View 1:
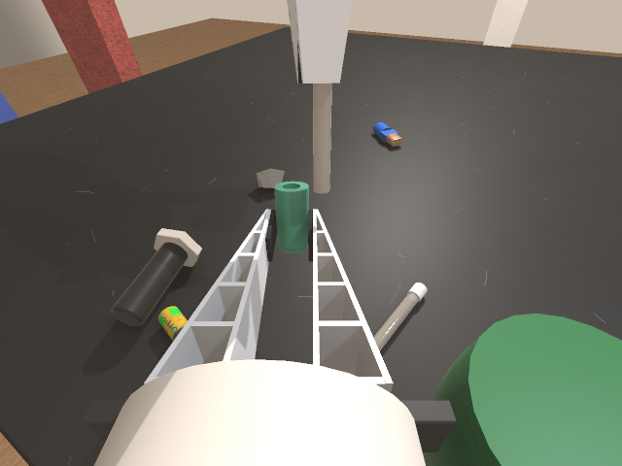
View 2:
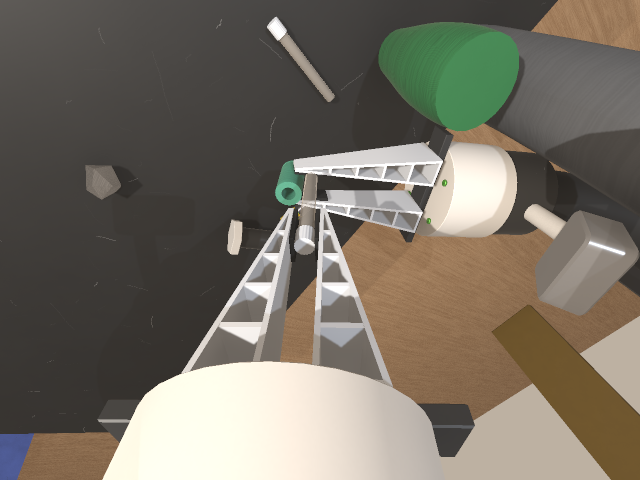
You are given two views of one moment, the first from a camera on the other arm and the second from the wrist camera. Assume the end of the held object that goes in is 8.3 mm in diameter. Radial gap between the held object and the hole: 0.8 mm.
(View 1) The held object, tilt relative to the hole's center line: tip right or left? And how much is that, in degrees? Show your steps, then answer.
Tip at (321, 191)
30 mm back along its center line: (322, 128)
If it were straight, that would be at (322, 128)
The difference has a component of 0.0 px right
At about 2.19 px/mm, that's 0.0 / 2.19 = 0.0 mm
Its back end leans asin(0.0 / 30) = 0° that way
So: 0°

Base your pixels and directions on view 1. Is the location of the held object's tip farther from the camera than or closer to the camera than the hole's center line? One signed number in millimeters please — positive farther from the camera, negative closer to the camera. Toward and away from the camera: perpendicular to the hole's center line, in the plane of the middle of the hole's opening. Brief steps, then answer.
View 1: tip at (321, 191), hole at (291, 186)
View 2: tip at (311, 177), hole at (288, 193)
Let g be the gap along the axis, d the offset away from view 1's camera, and s the offset to the right in view 1
s ≈ 15.6 mm
In view 1 it looks -2.8 mm out along the axis: 0.95 g + 0.3 d - 0.01 s = -2.8
In view 2 it looks 12.7 mm across the axis (right is positive): -0.99 d - 0.13 s = 12.7
Solving: g = 1.9 mm, d = -14.9 mm
So: -14.9

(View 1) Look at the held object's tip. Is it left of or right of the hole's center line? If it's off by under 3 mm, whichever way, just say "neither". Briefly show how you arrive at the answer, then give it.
Tip at (321, 191), hole at (291, 186)
Gap along the axis ≈ 2.0 mm
Pushed straight in, it lands at (321, 194)
Its miss has a component of 29.8 px right
Scale that way ≈ 1.91 px/mm
Offset = 29.8 / 1.91 = 15.6 mm
So: Right
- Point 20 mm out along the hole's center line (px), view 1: (290, 148)
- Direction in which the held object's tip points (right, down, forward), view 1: [0.01, 0.90, 0.44]
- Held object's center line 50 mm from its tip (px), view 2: (307, 217)
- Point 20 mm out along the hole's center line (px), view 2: (285, 208)
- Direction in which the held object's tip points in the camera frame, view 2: [0.02, -0.60, 0.80]
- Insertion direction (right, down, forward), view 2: [0.02, -0.60, 0.80]
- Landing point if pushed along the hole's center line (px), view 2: (311, 176)

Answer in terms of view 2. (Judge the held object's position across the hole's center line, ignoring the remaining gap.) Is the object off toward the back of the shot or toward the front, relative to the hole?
Toward the front

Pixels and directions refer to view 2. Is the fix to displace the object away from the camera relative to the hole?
Yes

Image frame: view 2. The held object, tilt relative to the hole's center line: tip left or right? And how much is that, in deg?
0°
